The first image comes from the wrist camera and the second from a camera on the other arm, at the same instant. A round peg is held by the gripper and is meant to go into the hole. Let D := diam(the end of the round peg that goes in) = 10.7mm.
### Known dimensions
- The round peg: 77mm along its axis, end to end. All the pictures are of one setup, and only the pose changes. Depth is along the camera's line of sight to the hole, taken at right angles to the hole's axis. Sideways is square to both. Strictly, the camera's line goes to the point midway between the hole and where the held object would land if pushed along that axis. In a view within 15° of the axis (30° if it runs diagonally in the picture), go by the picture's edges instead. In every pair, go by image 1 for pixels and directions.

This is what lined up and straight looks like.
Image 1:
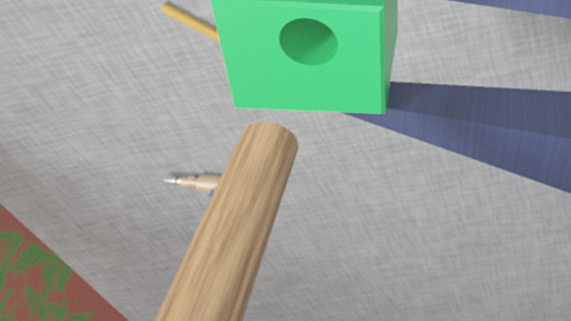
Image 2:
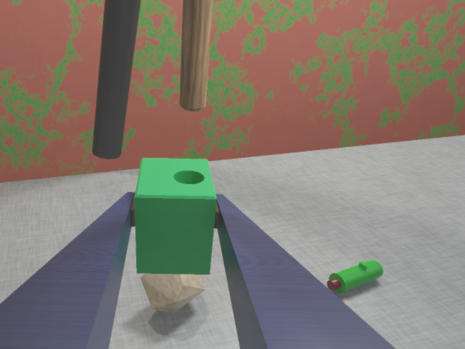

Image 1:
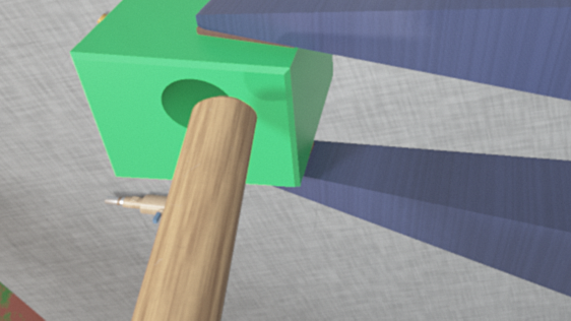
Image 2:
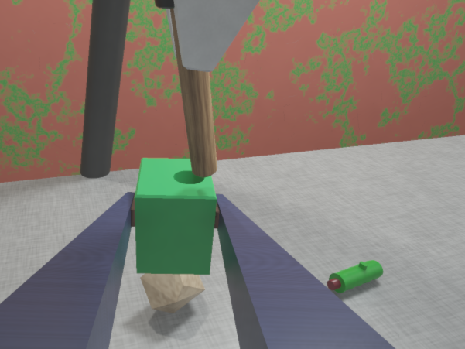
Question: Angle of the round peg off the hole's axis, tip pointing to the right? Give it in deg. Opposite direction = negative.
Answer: -11.2
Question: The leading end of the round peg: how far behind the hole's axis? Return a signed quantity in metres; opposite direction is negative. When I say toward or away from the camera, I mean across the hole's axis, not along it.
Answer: -0.009

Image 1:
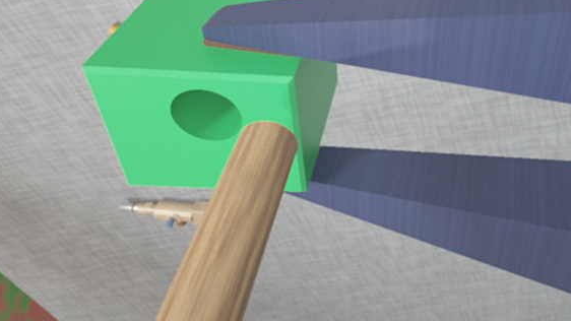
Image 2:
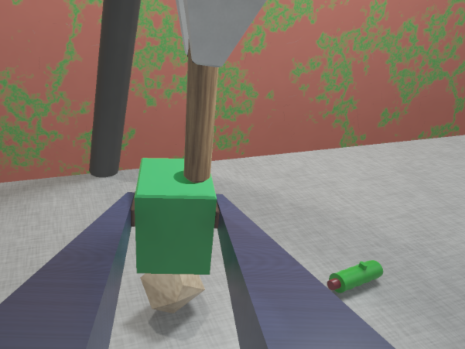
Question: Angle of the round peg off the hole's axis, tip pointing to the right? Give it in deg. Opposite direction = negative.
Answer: -0.2
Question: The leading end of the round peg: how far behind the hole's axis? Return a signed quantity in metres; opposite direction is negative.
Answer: -0.008

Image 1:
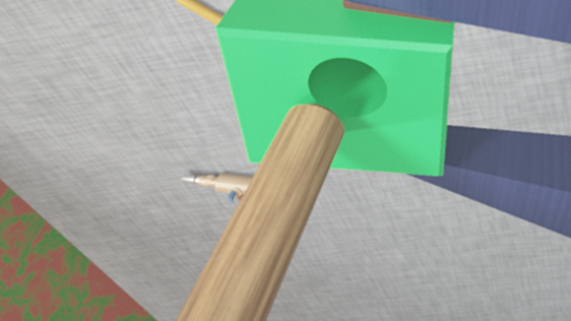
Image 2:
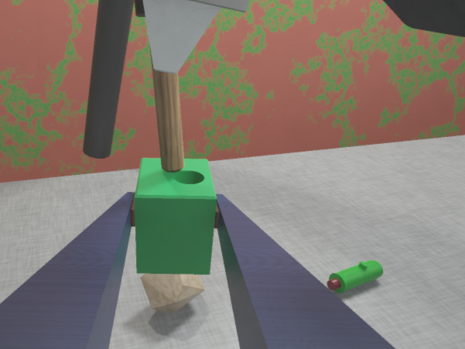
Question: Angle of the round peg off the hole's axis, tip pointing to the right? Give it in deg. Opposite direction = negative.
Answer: +5.3
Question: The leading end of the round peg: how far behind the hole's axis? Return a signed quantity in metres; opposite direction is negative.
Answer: +0.008

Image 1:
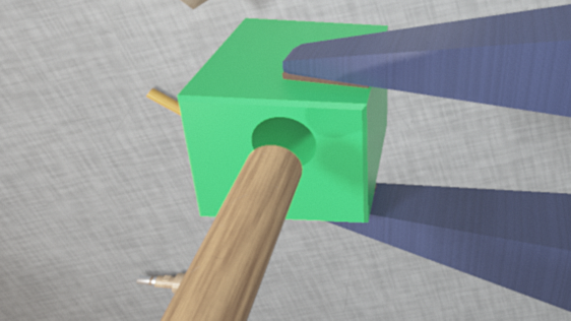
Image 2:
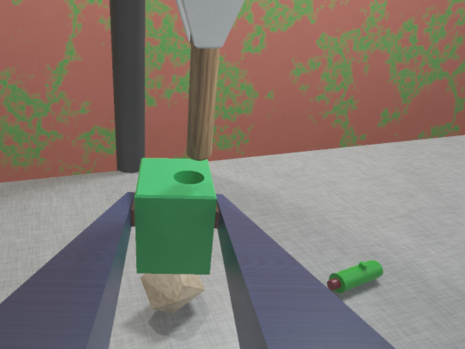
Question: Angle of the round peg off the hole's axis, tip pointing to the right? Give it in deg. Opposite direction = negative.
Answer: -0.4
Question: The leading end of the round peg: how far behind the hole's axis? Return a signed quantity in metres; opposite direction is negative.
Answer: -0.004

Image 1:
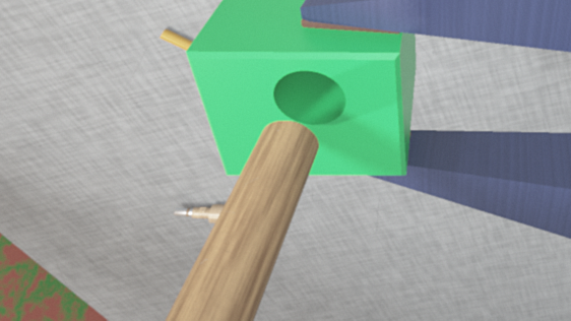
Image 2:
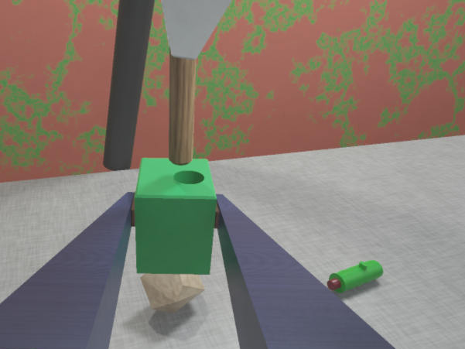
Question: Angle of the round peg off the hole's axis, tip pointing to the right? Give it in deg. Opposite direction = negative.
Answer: +3.8
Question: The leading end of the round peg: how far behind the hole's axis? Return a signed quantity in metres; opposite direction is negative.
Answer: +0.005
